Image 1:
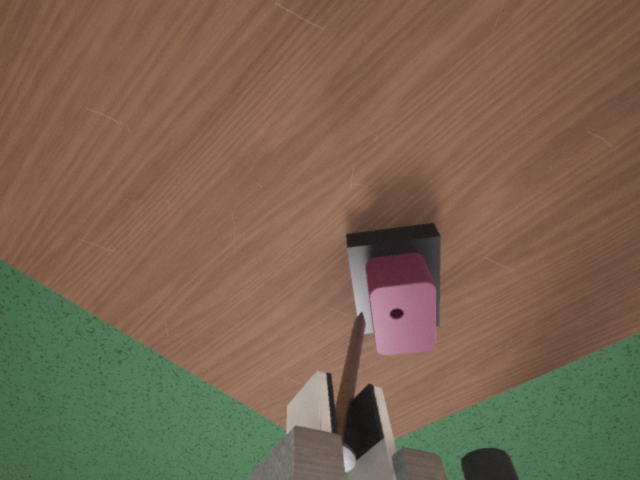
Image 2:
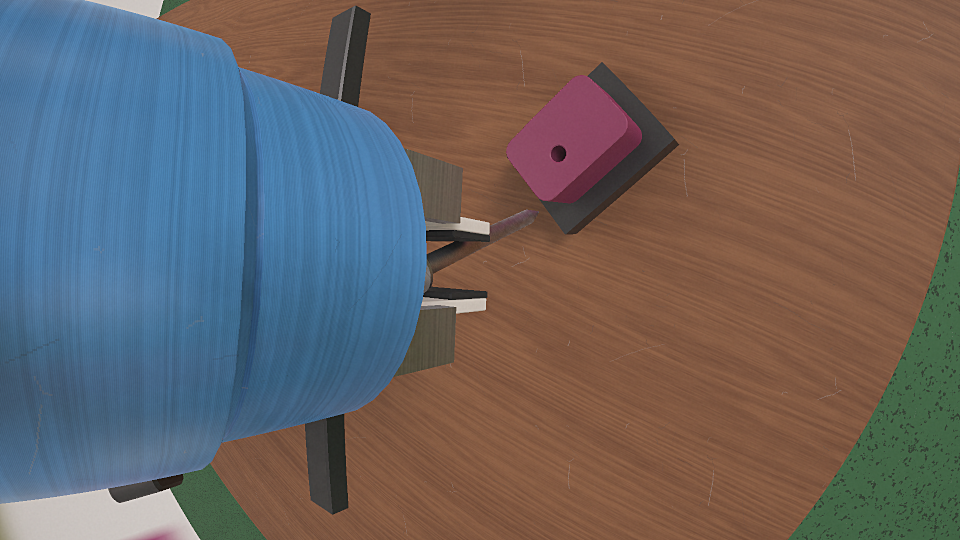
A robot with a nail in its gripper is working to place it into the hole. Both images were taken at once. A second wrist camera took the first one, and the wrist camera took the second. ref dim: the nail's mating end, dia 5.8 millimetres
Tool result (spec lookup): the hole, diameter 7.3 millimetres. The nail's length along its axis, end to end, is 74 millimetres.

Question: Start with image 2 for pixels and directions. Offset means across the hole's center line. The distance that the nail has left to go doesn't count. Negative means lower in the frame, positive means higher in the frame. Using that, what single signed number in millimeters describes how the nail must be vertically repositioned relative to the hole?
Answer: +25.7 mm
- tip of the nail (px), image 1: (361, 312)
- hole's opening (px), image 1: (396, 314)
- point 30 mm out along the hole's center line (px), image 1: (406, 358)
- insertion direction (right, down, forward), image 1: [0.02, -0.52, 0.85]
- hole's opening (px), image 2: (557, 153)
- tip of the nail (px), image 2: (538, 212)
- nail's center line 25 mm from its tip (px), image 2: (506, 227)
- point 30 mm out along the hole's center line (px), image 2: (525, 142)
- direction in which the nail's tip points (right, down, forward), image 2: [0.57, -0.32, 0.76]
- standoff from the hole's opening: 15.0 mm
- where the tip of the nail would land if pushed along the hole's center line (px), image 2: (553, 212)
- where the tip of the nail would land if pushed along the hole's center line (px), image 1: (359, 292)
